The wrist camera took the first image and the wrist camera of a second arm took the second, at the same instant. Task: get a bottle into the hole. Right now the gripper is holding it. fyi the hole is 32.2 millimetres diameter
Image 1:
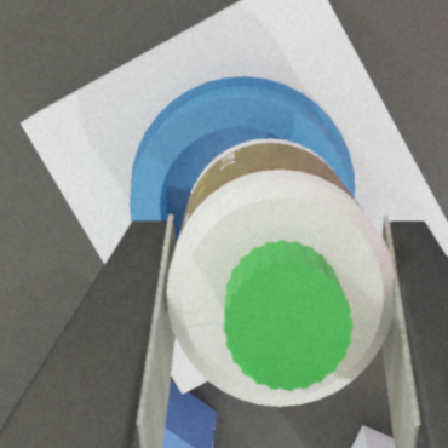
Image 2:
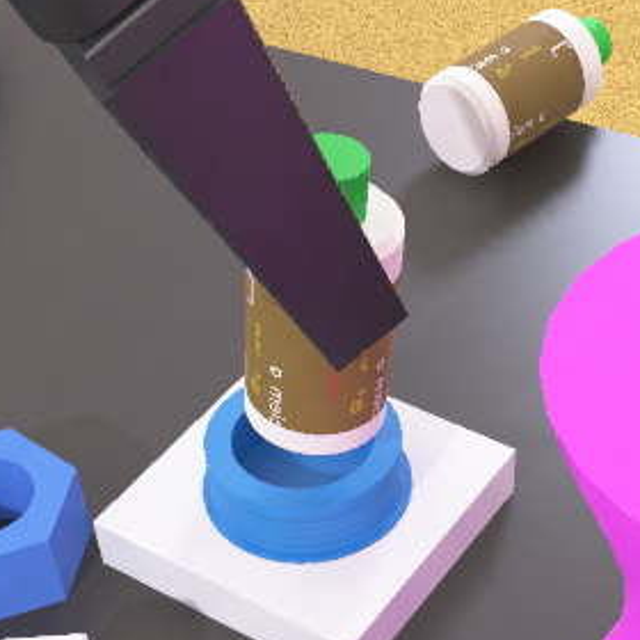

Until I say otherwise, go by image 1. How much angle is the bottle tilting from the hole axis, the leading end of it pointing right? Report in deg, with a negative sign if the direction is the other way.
-2
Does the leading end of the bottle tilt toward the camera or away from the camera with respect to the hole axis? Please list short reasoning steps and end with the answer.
If it were straight, the bottle would be seen about 17° from end-on
It's seen about 12° from end-on
Its back end leans 17 - 12 = 5° toward the camera, so its leading end points away from the camera
Answer: away
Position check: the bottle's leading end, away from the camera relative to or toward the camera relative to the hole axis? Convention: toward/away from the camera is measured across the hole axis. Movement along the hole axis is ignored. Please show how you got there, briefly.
Image 1: leading end at [268, 218], hole at [240, 206]
Image 2: leading end at [315, 411], hole at [302, 436]
Let g be the gap along the axis, d the offset away from image 1's camera, and s the offset to the right in image 1
s ≈ 5.5 mm
In image 1 it looks 1.4 mm out along the axis: 0.28 g + 0.96 d - 0.05 s = 1.4
In image 2 it looks 5.0 mm out along the axis: 0.72 g - 0.2 d - 0.66 s = 5.0
Solving: g = 11.5 mm, d = -1.6 mm
Answer: toward
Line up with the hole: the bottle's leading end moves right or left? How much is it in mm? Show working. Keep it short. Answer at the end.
Leading end at [268, 218], hole at [240, 206]
Gap along the axis ≈ 11.5 mm
Pushed straight in, it lands at [268, 201]
Its miss has a component of 27.9 px right
Scale that way ≈ 5.03 px/mm
Offset = 27.9 / 5.03 = 5.5 mm
Answer: left, 5.5 mm
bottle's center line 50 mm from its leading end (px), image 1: [282, 295]
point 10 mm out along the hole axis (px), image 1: [237, 221]
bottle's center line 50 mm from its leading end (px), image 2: [326, 216]
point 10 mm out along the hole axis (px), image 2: [299, 403]
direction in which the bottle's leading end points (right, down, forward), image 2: [-0.08, 0.62, 0.78]
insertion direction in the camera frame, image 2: [0.02, 0.62, 0.78]
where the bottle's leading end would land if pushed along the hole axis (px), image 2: [318, 450]
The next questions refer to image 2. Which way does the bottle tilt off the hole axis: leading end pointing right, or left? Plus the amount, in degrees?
left, 6 degrees
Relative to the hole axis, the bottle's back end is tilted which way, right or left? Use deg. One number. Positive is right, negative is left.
6
